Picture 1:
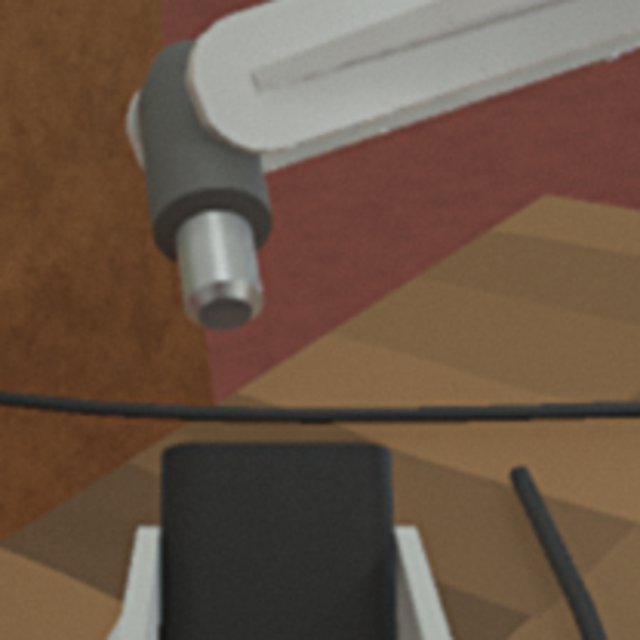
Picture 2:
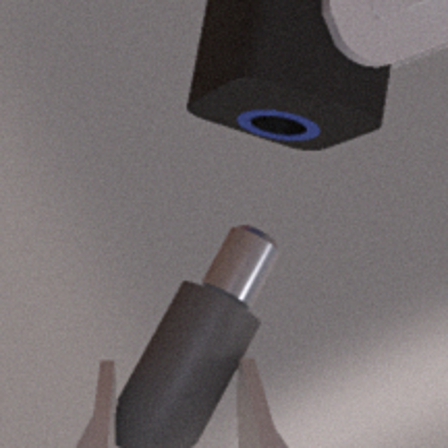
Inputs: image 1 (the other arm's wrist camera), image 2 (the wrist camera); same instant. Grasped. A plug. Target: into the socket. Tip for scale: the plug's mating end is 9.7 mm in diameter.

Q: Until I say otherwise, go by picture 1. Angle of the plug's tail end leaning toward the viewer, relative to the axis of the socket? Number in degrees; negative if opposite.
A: -17
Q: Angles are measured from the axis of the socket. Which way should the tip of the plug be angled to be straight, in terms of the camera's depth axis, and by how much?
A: Away from the camera, 17°
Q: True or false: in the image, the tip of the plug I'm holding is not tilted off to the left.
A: True
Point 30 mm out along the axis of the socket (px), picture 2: (250, 288)
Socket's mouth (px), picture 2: (278, 125)
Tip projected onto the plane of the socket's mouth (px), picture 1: (225, 469)
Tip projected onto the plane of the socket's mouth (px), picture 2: (277, 128)
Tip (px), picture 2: (258, 234)
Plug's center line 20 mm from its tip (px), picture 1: (207, 194)
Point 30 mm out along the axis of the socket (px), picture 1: (239, 241)
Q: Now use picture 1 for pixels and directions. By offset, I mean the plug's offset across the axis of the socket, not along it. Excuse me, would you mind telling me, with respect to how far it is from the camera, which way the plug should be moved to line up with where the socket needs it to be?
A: Farther from the camera
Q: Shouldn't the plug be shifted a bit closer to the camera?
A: No
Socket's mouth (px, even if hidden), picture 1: (239, 471)
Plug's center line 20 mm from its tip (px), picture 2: (205, 333)
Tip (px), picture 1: (225, 314)
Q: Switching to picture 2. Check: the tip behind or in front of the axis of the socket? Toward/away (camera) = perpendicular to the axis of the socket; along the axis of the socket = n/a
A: Behind
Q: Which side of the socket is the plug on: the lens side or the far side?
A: the far side
